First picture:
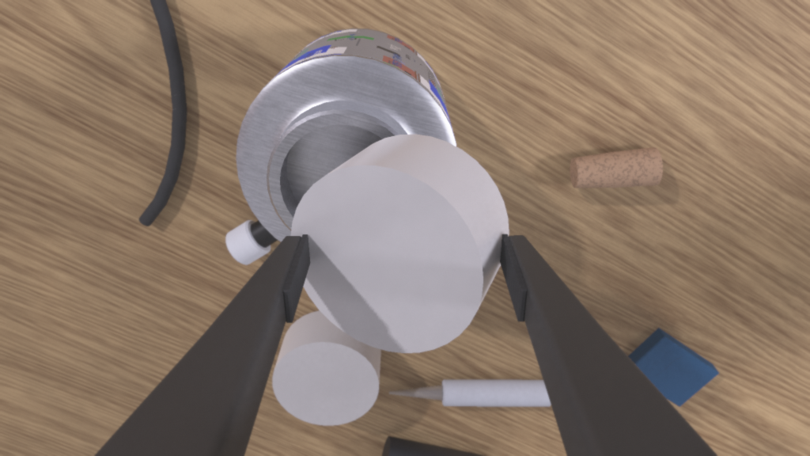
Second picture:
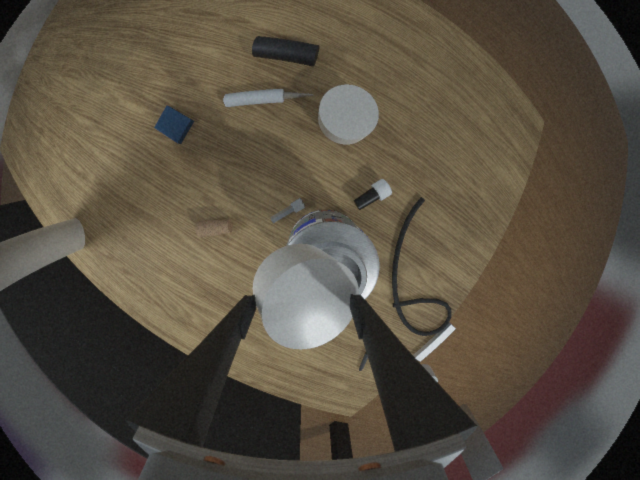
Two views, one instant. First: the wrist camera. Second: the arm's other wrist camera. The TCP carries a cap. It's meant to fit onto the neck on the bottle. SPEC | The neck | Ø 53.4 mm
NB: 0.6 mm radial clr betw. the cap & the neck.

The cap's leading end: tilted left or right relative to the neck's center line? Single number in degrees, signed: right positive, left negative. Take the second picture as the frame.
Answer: -22
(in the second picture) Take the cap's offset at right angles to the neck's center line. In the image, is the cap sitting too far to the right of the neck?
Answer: No
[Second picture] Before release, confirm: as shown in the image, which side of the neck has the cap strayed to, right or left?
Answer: Left
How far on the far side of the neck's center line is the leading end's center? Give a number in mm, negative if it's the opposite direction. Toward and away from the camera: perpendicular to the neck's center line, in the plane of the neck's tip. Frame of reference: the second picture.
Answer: -6.4
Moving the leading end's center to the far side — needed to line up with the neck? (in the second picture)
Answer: Yes
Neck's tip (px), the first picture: (343, 186)
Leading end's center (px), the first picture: (419, 222)
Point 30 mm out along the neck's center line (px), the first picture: (333, 223)
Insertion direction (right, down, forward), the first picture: [-0.01, -0.43, 0.90]
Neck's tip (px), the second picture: (332, 280)
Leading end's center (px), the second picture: (296, 285)
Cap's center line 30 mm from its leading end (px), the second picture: (313, 308)
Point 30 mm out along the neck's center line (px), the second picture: (337, 300)
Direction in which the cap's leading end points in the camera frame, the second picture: [-0.38, -0.22, 0.90]
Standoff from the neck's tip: 18.3 mm
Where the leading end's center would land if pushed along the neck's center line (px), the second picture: (297, 274)
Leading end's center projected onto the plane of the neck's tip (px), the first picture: (418, 199)
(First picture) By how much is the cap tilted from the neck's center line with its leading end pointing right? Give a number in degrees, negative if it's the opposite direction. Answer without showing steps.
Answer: +22
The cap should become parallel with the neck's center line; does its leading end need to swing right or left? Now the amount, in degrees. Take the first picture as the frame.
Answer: Left, 22°
